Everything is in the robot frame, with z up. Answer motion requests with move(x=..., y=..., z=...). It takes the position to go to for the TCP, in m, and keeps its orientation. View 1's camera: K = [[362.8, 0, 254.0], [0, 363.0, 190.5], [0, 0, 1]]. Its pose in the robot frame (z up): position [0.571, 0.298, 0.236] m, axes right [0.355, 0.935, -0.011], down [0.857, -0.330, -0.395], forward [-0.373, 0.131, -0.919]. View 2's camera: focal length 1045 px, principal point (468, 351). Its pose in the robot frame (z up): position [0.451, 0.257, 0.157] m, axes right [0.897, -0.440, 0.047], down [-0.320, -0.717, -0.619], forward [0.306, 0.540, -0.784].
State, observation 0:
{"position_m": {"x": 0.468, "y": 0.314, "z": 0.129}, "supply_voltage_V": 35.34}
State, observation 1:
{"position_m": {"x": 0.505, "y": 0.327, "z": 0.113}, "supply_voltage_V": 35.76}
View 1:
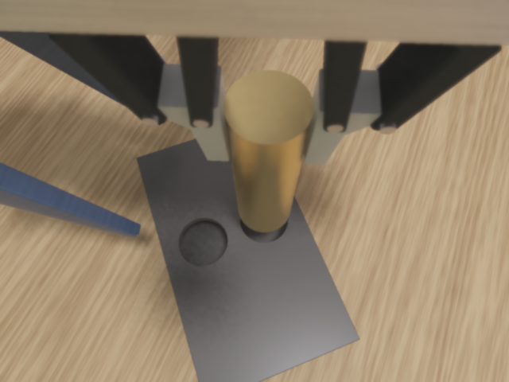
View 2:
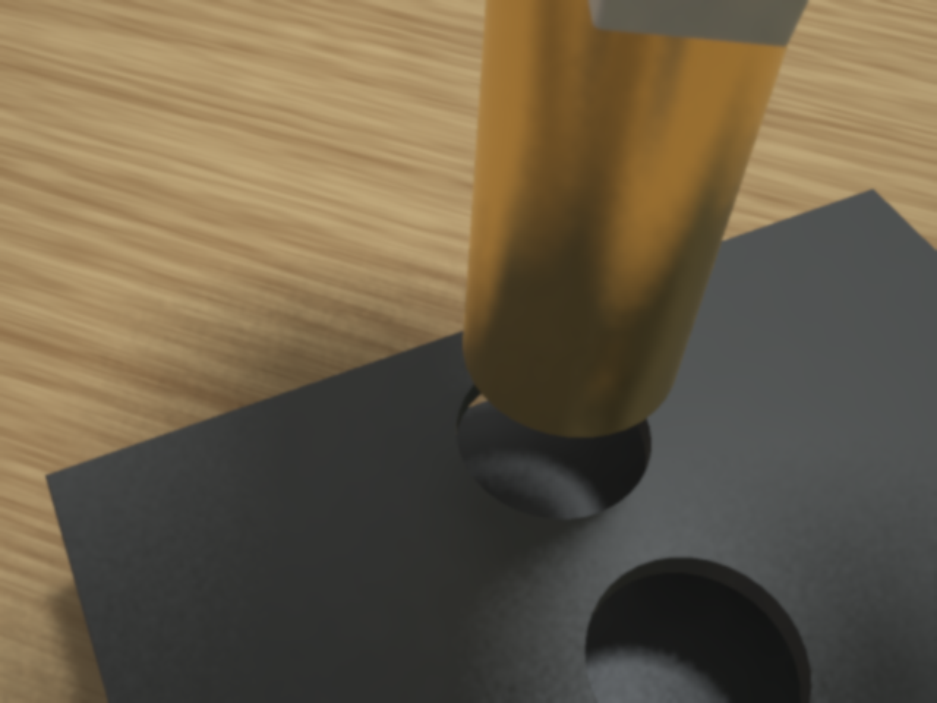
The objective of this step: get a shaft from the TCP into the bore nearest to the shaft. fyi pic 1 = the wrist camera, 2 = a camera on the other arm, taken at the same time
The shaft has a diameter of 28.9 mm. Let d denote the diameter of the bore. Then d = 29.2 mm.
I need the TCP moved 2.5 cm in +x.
move(x=0.530, y=0.327, z=0.113)

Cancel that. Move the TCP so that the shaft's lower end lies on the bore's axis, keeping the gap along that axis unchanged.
move(x=0.505, y=0.327, z=0.113)
